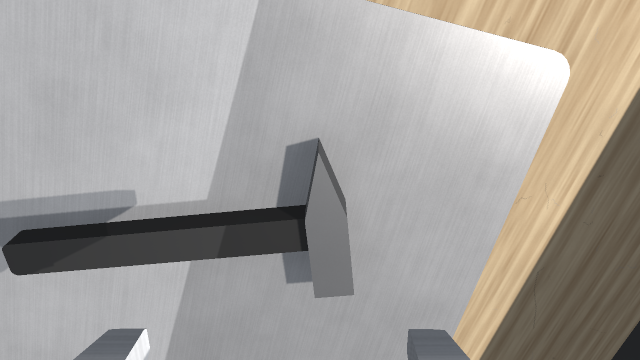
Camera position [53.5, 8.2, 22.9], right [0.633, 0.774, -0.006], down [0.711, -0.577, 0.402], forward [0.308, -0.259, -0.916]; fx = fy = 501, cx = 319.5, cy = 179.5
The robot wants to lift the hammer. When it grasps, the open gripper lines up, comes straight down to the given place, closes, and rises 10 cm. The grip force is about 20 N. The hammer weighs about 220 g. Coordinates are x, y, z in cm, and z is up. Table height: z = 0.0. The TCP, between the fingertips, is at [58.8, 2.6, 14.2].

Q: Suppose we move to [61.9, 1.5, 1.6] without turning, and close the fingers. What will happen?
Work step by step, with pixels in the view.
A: Open fingertips: [264, 206] and [385, 206]
Their height above the table: 1.6 cm
Way in: clear.
The fingers overlap it by 0.4 cm from their tips.
Width at the pads: 1.9 cm
Once gripped, the pads press on it about 15° from head-on.
Weight: about 220 g
Center of mass: [308, 233], 2.1 cm horizontally from the middle of where it's gripped
The pads can hold that.
Answer: It's held firmly, and lifts cleanly.
